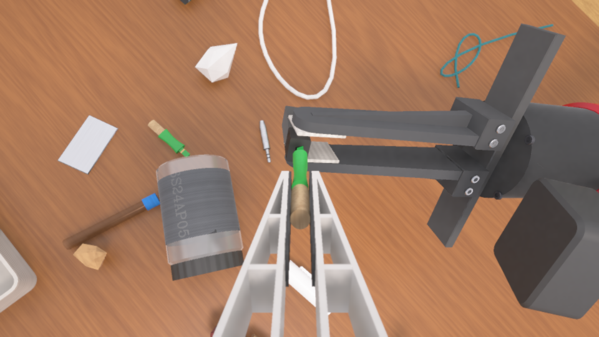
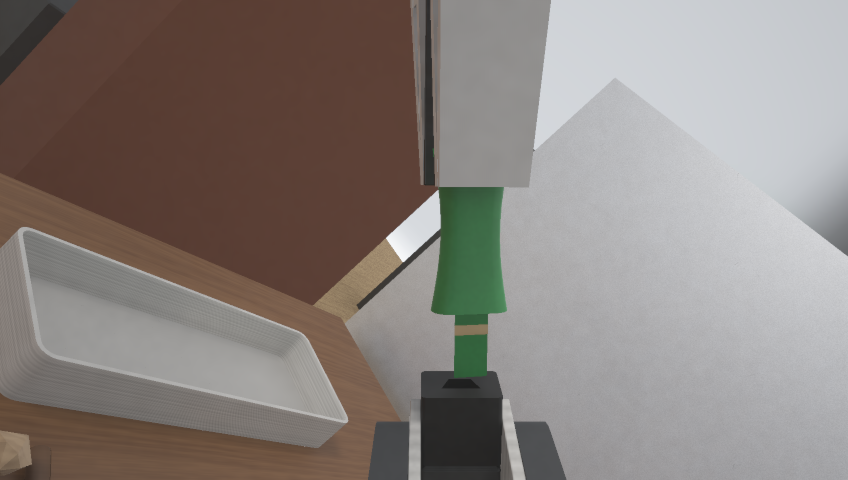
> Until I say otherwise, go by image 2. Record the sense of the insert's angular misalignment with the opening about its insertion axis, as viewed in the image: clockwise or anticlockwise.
anticlockwise

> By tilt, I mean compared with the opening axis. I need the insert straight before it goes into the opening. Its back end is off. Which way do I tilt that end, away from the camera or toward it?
Toward the camera.

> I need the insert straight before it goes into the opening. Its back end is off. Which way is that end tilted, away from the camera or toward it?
Away from the camera.

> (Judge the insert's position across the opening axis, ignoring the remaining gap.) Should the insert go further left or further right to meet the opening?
left

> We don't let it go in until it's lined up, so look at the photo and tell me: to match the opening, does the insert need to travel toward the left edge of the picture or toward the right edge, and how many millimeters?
Toward the left edge, 1.1 mm

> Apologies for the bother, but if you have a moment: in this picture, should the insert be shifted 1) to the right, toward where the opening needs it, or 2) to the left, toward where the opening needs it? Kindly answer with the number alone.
2
